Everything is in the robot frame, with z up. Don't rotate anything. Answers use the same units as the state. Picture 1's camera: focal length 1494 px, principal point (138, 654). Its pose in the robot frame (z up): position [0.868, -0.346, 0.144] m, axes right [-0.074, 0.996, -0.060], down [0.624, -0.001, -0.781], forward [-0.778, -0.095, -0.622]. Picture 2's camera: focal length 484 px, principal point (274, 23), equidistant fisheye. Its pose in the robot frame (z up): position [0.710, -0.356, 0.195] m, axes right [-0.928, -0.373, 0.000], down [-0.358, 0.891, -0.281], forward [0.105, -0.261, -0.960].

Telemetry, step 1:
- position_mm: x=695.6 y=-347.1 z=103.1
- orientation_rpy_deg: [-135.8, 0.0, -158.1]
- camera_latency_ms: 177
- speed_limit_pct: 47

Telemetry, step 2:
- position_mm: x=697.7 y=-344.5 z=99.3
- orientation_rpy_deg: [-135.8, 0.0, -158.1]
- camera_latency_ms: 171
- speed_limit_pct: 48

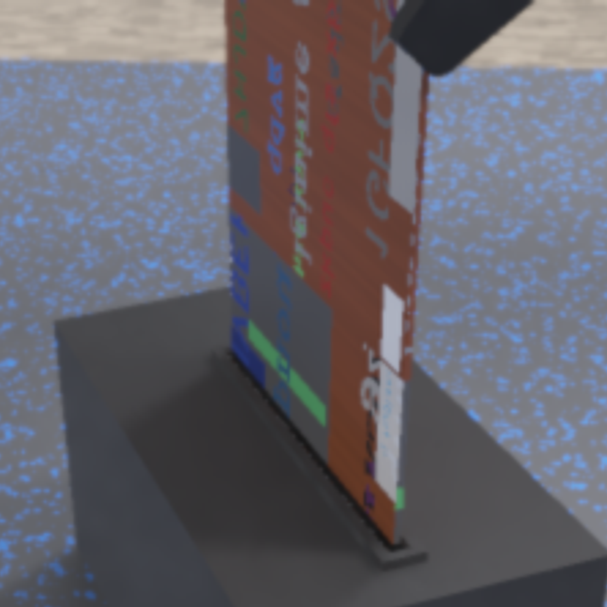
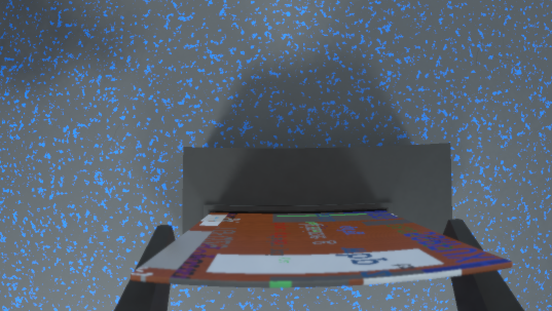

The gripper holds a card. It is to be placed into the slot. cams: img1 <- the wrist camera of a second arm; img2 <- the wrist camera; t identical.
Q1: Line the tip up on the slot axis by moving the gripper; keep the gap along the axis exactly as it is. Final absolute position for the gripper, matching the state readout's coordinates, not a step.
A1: x=697.6 y=-344.5 z=99.3
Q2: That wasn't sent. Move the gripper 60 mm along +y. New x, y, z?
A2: x=697.7 y=-284.5 z=99.3
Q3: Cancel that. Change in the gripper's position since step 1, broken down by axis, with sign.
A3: x=2.1 y=2.6 z=-3.8
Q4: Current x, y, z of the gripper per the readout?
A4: x=697.7 y=-344.5 z=99.3
